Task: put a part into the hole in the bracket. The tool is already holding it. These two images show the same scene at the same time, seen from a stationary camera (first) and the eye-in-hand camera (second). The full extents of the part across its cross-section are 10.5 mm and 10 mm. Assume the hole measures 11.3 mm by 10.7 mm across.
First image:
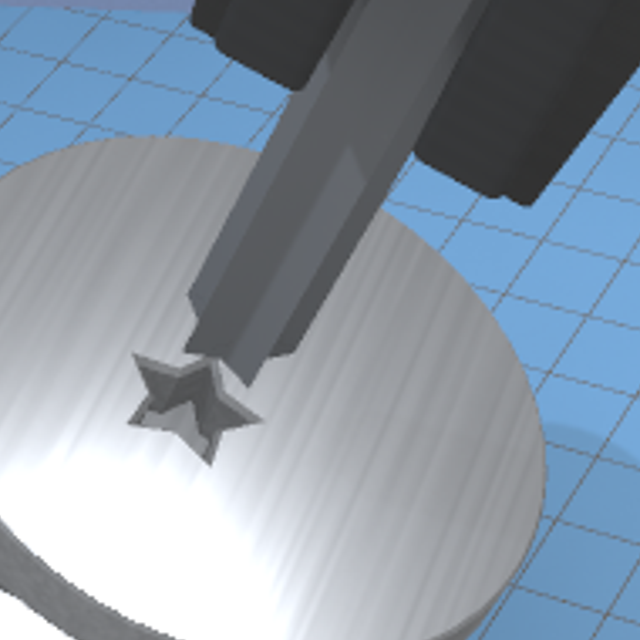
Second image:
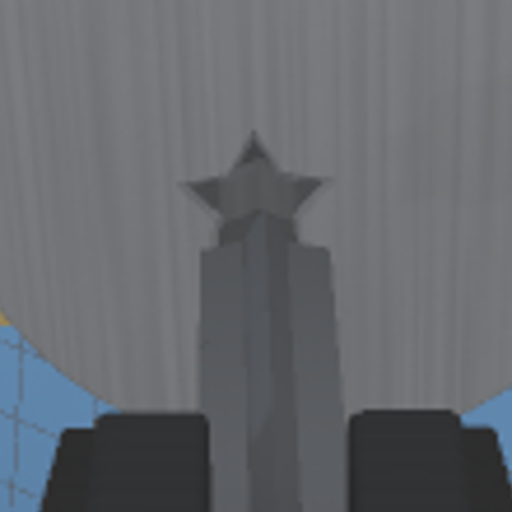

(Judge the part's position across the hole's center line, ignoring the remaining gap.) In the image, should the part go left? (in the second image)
Yes

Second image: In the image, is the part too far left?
No
